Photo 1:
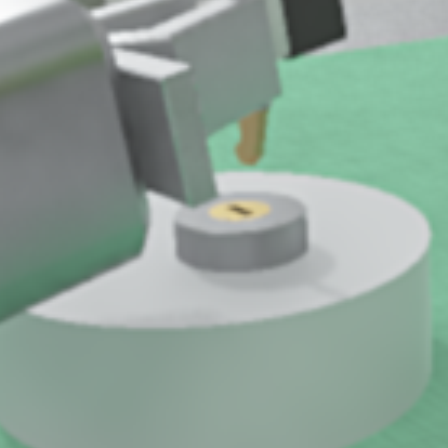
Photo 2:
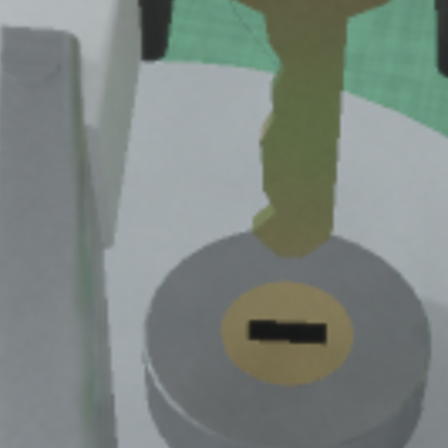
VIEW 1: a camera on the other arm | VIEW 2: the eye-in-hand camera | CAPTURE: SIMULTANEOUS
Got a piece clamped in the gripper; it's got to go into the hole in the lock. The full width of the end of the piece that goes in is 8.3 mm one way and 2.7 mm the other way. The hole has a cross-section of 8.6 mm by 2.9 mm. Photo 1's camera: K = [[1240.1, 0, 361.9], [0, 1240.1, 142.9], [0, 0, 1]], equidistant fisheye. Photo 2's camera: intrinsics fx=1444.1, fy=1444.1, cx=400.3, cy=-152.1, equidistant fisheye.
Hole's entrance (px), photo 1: (239, 210)
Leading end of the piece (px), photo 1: (247, 164)
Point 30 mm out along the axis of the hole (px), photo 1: (232, 84)
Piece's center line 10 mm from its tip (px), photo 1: (251, 121)
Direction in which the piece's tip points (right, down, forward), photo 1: [-0.12, 0.98, 0.13]
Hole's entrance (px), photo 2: (287, 332)
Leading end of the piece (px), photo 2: (290, 250)
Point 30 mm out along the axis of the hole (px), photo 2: (297, 138)
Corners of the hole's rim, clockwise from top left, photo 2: (248, 319), (327, 323), (326, 344), (247, 340)
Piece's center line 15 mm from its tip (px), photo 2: (297, 131)
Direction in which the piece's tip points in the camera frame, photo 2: [-0.08, 0.93, 0.37]
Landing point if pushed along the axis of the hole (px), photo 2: (287, 311)
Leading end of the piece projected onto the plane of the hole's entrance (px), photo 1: (249, 207)

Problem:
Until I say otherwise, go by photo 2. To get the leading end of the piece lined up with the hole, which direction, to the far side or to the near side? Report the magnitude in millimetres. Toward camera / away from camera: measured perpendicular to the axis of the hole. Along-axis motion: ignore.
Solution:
Near side, 2.9 mm

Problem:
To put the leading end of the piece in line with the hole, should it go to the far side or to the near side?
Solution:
Near side

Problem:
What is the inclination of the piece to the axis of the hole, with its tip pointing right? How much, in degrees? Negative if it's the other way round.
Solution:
0

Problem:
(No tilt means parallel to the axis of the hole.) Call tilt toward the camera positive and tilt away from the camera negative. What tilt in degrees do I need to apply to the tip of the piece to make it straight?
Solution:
-11°

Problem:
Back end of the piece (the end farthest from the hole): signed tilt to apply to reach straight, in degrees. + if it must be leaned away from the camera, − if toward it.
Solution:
-11°
